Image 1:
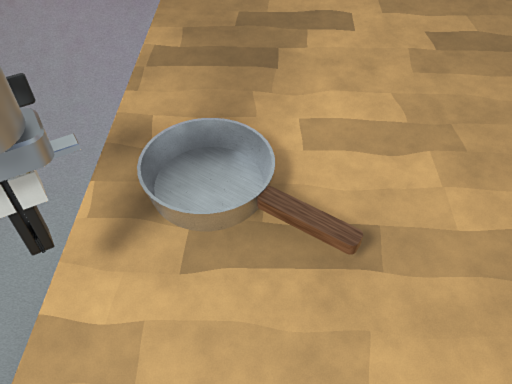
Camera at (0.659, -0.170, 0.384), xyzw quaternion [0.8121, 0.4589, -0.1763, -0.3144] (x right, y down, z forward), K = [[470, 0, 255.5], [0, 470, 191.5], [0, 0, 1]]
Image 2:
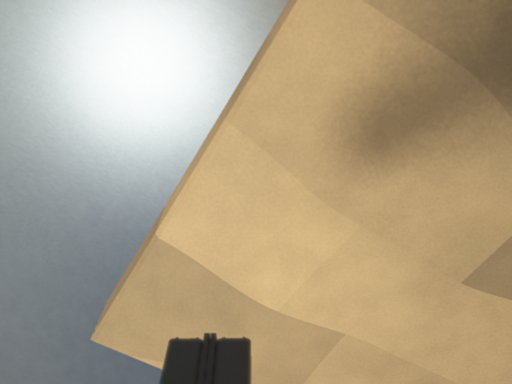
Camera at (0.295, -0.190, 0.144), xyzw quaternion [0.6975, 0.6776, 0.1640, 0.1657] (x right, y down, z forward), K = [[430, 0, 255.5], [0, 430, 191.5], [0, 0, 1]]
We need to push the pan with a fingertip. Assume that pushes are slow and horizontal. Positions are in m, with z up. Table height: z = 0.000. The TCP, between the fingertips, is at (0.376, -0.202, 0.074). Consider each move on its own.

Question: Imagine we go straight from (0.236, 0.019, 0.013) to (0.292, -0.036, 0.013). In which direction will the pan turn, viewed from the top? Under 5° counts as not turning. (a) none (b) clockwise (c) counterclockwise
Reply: c

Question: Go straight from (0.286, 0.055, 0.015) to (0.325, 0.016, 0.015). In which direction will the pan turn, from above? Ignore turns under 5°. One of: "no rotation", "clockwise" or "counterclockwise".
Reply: clockwise

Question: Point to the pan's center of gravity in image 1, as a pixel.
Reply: (214, 181)

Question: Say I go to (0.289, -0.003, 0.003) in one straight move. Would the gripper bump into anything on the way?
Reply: Yes

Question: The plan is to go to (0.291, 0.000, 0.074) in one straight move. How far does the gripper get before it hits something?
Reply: All the way

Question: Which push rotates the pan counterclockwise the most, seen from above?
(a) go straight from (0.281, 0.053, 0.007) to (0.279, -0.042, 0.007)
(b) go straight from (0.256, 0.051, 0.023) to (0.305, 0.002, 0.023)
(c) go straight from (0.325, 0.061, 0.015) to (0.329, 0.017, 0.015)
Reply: (a)

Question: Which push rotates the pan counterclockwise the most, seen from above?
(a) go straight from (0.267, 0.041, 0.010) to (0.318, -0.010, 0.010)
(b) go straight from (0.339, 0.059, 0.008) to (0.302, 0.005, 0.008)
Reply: (b)

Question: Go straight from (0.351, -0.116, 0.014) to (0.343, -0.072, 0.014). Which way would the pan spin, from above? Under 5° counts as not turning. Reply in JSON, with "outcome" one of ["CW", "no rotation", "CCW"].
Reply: {"outcome": "no rotation"}

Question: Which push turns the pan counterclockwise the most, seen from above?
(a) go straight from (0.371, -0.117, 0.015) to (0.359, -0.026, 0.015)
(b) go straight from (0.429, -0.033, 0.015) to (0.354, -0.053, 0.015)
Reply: (a)
